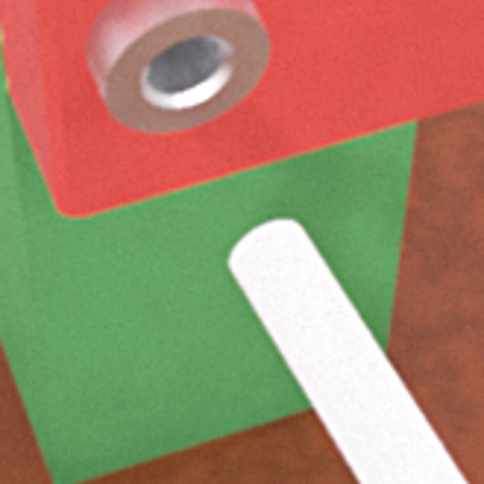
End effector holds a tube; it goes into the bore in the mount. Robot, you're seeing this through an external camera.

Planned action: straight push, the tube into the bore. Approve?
Not yet. Tilt the tube's tail end 5° left, pivoting on its tip. Move the tube 0.8 mm right and 1.3 mm towards the camera. Then slide it straight in.
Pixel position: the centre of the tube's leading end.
(266, 249)
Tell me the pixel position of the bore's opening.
(188, 72)
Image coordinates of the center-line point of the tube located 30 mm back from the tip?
(384, 437)
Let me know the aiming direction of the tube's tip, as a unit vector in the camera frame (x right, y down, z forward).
[-0.43, -0.71, 0.56]
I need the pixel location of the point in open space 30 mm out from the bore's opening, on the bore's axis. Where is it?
(272, 245)
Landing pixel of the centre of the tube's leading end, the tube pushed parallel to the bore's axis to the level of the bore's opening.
(185, 80)
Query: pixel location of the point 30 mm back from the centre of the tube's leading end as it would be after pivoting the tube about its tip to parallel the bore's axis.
(362, 447)
